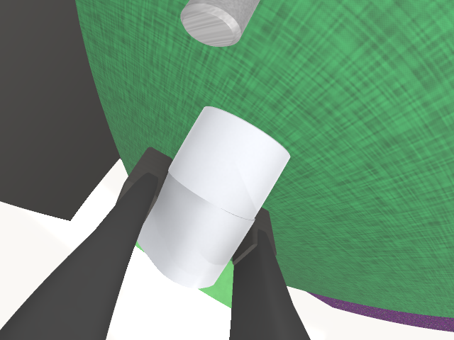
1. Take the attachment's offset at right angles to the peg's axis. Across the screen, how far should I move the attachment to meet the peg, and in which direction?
26.4 mm to the left
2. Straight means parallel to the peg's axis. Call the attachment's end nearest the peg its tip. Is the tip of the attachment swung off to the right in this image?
Yes.
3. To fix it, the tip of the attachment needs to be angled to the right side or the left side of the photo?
It needs to be angled to the left side.
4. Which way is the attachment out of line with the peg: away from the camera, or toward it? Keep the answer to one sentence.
It is out of line away from the camera.
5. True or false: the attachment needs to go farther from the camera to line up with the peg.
False
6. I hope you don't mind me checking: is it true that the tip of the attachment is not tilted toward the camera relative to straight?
No
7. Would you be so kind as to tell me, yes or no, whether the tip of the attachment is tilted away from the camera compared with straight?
No
